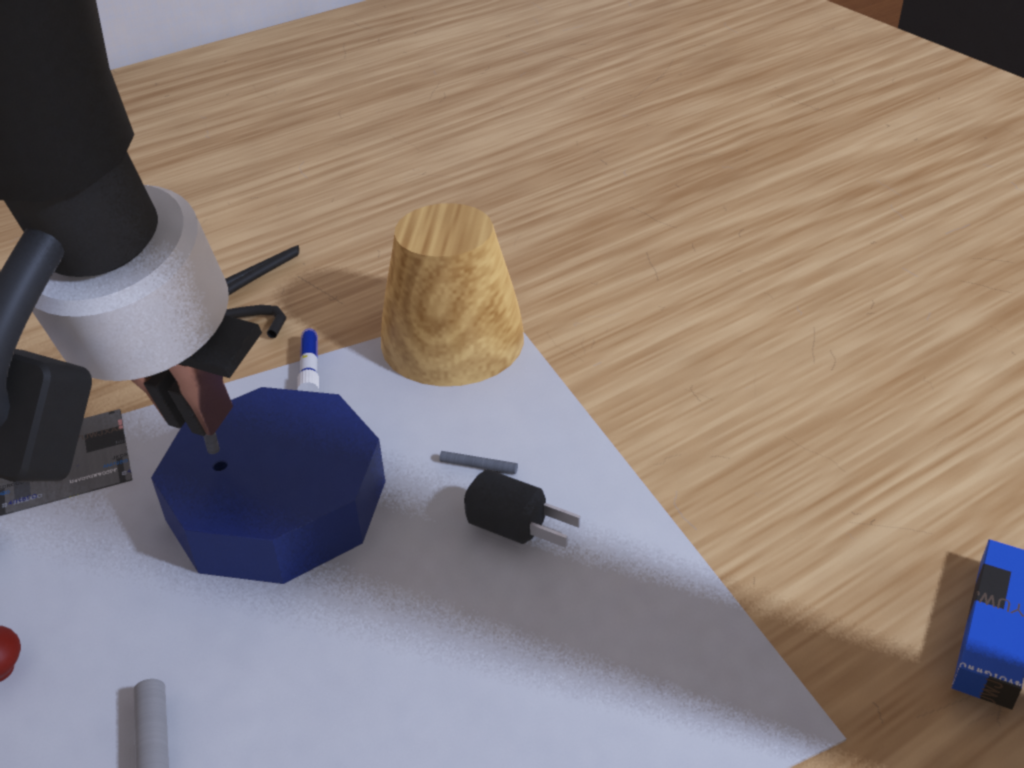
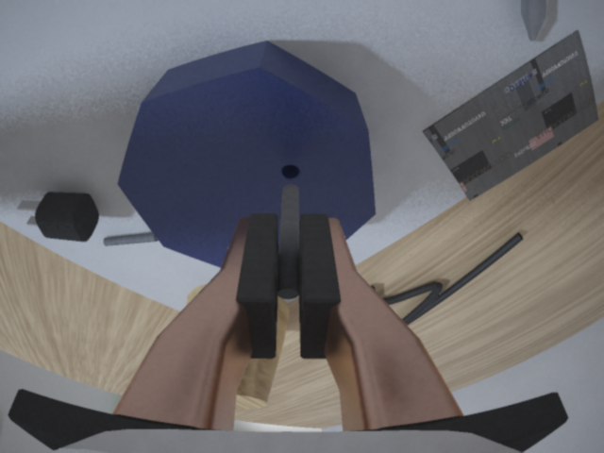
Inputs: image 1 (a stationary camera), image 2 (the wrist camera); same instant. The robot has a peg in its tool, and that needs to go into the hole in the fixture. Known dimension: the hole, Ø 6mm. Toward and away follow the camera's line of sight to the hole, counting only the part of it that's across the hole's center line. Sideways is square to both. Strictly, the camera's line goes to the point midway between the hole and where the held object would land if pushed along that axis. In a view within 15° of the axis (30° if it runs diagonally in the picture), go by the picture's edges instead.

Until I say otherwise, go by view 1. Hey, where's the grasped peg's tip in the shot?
(213, 449)
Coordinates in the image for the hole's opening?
(219, 465)
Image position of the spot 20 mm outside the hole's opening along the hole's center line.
(210, 431)
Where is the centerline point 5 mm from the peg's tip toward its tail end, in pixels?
(211, 441)
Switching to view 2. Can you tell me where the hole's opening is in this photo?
(290, 172)
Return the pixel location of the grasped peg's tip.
(291, 190)
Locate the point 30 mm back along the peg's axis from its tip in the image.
(288, 271)
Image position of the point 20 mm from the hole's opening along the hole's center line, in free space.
(289, 215)
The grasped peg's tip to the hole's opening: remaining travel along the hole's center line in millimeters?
10.1 mm
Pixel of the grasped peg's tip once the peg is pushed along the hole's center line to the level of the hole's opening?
(291, 170)
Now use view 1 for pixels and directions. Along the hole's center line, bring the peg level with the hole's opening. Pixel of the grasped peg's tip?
(218, 466)
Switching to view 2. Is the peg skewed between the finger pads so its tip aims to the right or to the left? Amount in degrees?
right, 1°
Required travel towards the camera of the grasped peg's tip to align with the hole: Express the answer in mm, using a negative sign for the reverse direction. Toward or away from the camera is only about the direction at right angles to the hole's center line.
-1.0
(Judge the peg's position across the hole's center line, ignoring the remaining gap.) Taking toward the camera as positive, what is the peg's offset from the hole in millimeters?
1.0 mm
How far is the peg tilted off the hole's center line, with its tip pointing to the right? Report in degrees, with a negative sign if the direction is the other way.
1
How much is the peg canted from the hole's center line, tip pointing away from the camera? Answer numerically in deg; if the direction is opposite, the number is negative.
-1
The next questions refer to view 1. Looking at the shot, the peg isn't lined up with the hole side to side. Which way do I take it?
Right
